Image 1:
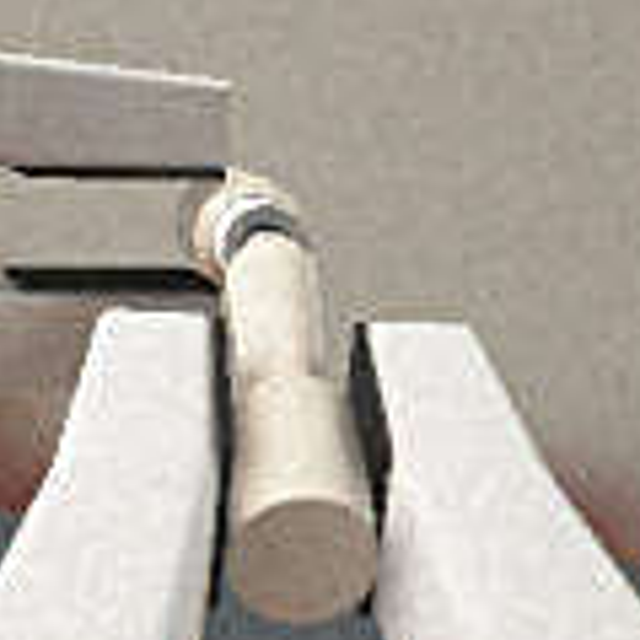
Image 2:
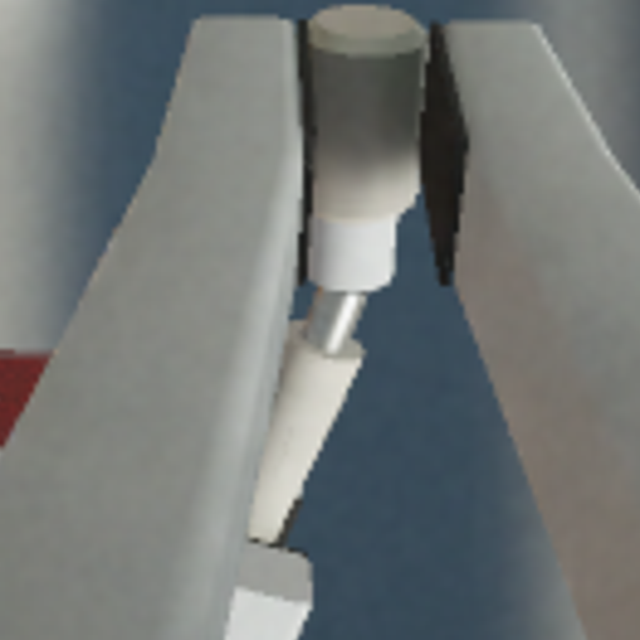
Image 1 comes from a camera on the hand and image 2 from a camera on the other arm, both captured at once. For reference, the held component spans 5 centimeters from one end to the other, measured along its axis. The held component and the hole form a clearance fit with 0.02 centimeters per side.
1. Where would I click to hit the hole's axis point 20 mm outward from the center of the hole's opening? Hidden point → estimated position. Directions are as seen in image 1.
(308, 279)
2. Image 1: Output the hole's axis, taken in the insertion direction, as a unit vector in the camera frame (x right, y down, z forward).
[-0.01, -0.02, 1.00]
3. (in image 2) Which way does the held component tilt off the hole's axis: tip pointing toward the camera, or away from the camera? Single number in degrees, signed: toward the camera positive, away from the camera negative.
-8
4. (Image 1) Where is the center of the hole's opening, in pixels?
(265, 248)
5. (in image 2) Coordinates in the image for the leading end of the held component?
(345, 285)
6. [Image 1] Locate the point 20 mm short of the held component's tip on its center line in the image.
(280, 352)
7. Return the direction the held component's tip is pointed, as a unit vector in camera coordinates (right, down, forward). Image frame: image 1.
[0.10, -0.30, 0.95]
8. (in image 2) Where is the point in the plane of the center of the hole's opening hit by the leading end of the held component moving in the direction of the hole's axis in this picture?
(346, 271)
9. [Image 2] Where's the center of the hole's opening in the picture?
(347, 271)
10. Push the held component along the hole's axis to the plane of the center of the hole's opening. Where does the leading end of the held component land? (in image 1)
(265, 249)
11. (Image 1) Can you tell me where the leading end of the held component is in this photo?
(268, 251)
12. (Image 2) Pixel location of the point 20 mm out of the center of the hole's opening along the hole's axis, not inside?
(331, 453)
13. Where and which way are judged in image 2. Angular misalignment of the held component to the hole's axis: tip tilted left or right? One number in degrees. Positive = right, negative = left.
16
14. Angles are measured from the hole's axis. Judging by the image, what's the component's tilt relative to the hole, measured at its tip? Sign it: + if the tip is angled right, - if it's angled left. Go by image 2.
16°
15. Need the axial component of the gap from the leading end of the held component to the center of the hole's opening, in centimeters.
0.15
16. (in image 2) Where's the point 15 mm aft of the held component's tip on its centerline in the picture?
(288, 425)
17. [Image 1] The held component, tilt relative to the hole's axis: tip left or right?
right
